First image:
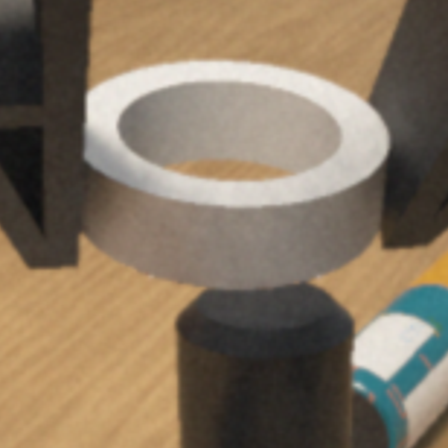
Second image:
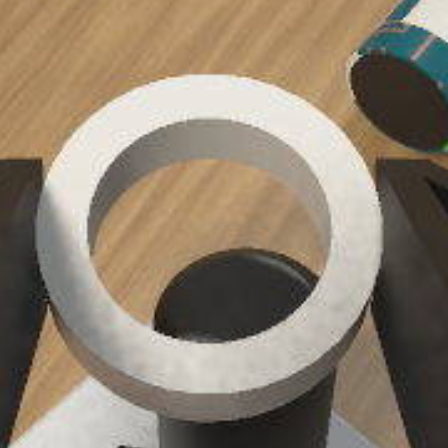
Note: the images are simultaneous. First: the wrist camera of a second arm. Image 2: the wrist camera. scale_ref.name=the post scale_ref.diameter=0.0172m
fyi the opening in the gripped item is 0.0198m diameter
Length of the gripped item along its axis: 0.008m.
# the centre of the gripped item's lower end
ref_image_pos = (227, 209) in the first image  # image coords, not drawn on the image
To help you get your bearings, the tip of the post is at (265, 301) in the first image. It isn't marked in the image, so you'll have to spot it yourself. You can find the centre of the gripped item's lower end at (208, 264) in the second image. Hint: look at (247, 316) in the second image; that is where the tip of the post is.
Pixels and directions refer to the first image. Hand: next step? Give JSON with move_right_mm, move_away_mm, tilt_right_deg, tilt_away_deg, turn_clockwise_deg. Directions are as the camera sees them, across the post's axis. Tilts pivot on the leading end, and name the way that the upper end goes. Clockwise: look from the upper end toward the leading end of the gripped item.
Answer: {"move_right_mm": 3.4, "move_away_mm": 0.7, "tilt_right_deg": -2, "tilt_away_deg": 10, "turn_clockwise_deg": 0}
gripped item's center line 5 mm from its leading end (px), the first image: (229, 158)
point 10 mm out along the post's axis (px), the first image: (265, 198)
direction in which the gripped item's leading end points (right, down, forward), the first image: [-0.08, 0.76, 0.65]
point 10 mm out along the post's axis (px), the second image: (249, 257)
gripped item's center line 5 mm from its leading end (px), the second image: (209, 241)
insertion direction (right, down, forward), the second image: [0.00, 0.54, 0.84]
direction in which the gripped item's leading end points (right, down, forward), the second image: [-0.01, 0.38, 0.92]
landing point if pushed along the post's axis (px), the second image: (208, 317)
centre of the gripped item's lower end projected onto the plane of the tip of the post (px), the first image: (229, 304)
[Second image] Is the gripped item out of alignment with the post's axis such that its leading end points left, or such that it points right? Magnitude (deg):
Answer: 1° left
